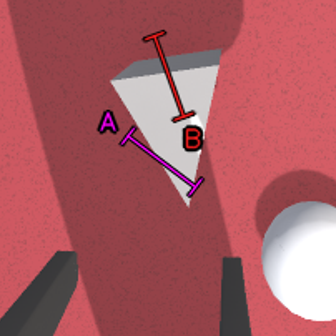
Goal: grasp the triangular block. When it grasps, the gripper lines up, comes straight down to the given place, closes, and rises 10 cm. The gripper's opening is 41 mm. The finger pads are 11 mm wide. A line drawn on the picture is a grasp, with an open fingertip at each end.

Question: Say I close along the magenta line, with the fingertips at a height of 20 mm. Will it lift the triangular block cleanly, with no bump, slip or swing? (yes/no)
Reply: yes
